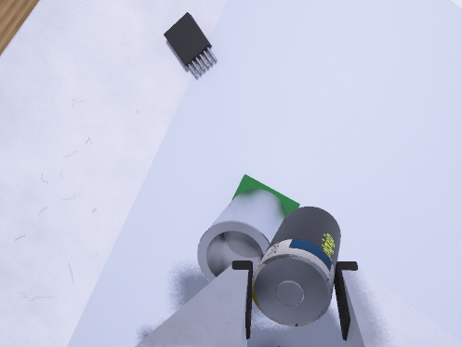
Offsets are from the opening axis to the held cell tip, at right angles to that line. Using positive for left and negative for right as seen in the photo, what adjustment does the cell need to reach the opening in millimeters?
+27 mm
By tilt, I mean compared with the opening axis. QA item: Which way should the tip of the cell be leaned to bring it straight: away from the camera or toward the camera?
The tip should be leaned 3° away from the camera.
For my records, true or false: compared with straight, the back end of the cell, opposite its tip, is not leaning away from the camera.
False
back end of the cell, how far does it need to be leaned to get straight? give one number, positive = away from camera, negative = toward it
-3°
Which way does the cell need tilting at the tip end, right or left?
Left
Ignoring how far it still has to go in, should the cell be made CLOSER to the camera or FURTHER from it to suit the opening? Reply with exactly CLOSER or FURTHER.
FURTHER
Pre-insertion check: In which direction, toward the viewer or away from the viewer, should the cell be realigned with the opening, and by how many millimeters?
Away from the viewer, 23 mm
